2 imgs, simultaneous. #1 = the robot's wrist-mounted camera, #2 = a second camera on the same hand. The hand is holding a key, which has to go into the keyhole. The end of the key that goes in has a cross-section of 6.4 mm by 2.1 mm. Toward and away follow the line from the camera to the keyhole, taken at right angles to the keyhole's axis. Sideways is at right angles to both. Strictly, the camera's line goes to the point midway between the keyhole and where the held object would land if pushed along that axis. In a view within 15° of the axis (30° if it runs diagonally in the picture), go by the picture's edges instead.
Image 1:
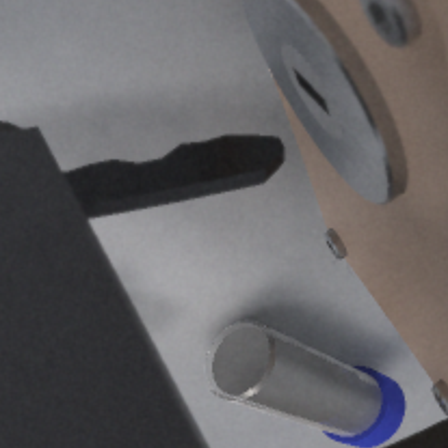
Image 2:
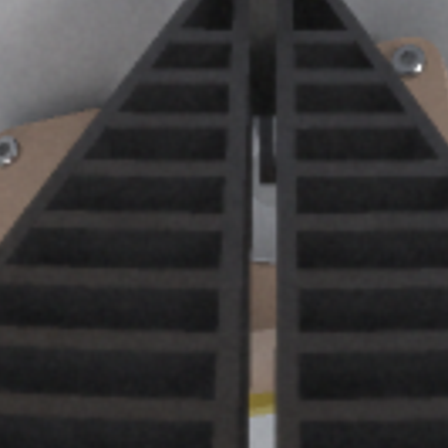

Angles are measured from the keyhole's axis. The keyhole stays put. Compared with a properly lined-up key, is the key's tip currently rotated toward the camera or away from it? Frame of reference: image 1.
The tip is rotated 8° away from the camera.
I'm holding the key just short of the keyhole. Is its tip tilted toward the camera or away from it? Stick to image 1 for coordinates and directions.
Away from the camera.
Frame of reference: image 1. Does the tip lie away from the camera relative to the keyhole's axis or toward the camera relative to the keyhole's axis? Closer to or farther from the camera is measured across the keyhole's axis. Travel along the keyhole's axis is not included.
Toward
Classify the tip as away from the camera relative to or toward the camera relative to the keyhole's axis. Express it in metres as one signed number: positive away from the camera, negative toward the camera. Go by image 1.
-0.0024
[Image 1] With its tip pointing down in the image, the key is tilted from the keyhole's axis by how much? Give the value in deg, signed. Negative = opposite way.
19
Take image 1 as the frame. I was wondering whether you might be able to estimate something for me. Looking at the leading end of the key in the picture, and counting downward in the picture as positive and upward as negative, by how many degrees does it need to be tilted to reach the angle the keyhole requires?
-19°
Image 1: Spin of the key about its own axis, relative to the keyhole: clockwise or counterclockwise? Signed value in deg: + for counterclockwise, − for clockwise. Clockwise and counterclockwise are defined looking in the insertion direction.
-2
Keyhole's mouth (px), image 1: x=311, y=91
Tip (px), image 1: x=281, y=149
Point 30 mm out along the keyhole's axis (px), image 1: x=80, y=231
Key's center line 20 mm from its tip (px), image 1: x=99, y=187
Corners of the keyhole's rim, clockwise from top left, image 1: x=292, y=66, x=325, y=99, x=330, y=117, x=298, y=83
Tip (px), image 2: x=266, y=179
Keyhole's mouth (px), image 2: x=283, y=173
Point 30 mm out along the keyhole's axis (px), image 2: x=217, y=79
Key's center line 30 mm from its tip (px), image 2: x=265, y=45
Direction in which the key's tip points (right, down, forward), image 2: [0.00, 0.72, 0.69]
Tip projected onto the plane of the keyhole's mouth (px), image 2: x=280, y=197
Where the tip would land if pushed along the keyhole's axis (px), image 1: x=332, y=116
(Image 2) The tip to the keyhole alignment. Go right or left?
Right
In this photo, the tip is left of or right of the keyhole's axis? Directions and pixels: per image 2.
Left
